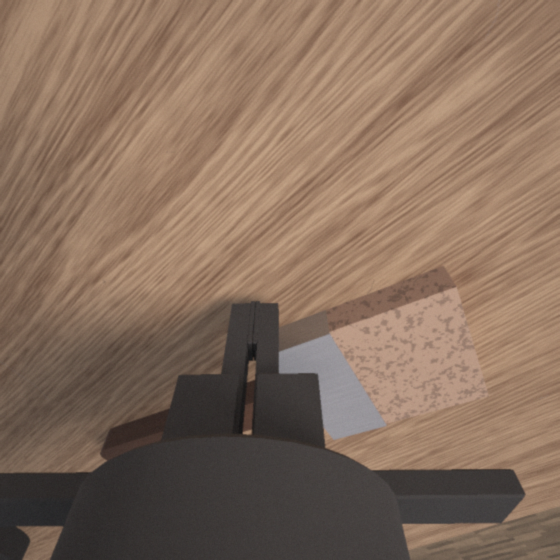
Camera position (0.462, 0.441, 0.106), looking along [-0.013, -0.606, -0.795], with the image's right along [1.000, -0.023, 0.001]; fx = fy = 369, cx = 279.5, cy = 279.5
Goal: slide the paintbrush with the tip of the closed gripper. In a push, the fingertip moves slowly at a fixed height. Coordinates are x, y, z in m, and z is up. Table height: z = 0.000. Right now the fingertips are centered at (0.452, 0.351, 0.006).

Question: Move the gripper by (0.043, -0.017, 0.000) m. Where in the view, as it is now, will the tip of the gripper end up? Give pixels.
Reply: (369, 340)

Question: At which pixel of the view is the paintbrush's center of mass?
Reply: (312, 386)

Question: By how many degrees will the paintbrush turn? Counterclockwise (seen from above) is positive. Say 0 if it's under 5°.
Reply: -14
